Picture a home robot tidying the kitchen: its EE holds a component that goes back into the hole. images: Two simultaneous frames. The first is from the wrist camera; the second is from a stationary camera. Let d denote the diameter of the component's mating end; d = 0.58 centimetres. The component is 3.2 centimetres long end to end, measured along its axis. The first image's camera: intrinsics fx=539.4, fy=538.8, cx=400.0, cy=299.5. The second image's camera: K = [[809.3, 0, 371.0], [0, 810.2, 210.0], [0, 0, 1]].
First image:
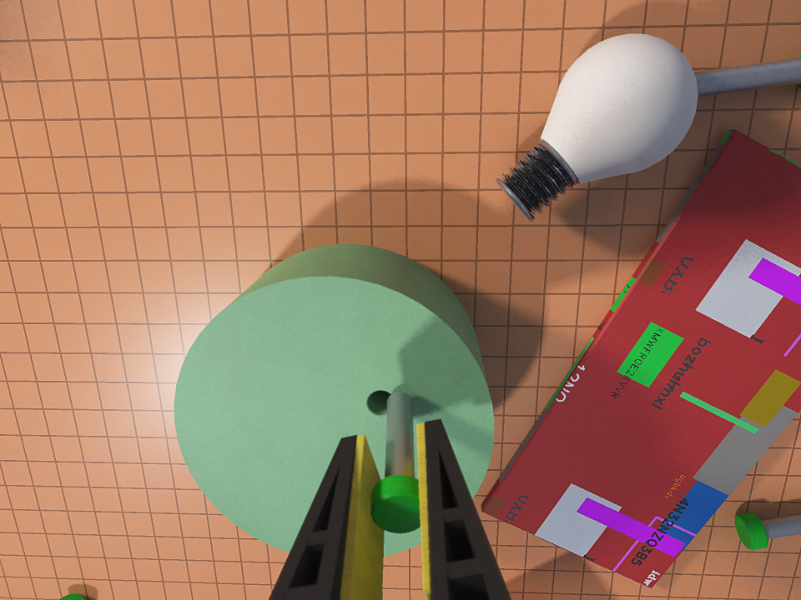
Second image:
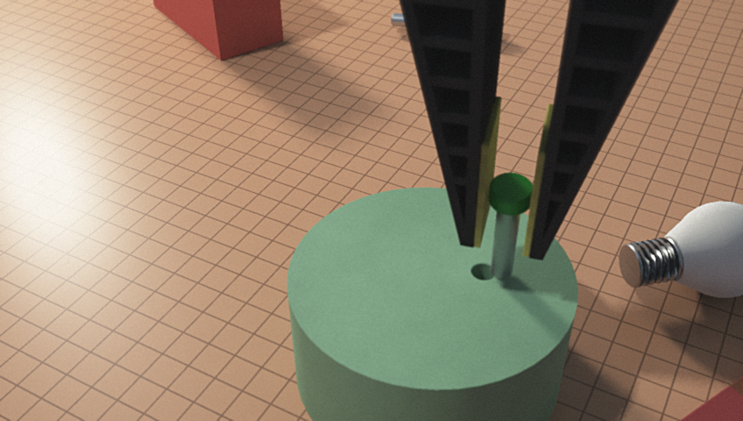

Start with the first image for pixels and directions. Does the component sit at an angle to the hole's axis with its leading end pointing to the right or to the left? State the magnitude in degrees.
left, 4°

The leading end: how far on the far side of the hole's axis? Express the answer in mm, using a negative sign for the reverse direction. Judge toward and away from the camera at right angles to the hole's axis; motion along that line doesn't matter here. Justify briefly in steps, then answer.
The first image: leading end at [399, 402], hole at [381, 403]
The second image: leading end at [501, 269], hole at [483, 271]
Let g be the gap along the axis, d the offset away from the first image's camera, and s the offset to the right in the first image
s ≈ 4.2 mm
In the first image it looks -0.9 mm out along the axis: 0.48 g + 0.88 d - 0.03 s = -0.9
In the second image it looks 0.9 mm out along the axis: 0.73 g - 0.61 d - 0.3 s = 0.9
Solving: g = 1.5 mm, d = -1.7 mm
Final answer: -1.7

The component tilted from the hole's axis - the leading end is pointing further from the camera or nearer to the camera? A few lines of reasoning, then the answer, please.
Leading end at [399, 402]
30 mm back along its center line: [399, 506]
If it were straight, that would be at [391, 484]
The difference has a component of 22.1 px further from the camera
At about 4.77 px/mm, that's 22.1 / 4.77 = 4.6 mm
Its tail end leans asin(4.6 / 30) = 9° that way, so its leading end points nearer to the camera
Final answer: nearer
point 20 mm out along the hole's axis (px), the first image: [372, 452]
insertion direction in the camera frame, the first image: [0.05, -0.30, 0.95]
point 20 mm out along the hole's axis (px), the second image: [489, 212]
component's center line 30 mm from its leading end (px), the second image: [511, 192]
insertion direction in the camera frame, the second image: [0.01, 0.78, 0.63]
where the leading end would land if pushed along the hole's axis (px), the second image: [500, 274]
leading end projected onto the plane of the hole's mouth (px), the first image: [400, 399]
